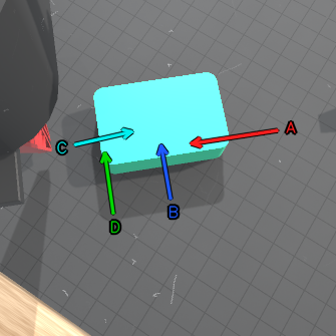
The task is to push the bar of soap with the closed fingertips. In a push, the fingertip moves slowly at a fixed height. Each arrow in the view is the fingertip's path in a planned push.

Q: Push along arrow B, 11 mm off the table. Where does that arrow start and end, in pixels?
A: From (170, 198) to (161, 145)

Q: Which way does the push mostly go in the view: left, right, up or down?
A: up

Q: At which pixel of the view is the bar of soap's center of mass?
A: (160, 123)

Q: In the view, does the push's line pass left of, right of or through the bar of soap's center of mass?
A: Through it

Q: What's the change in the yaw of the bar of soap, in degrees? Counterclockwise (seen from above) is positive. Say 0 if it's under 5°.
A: 0
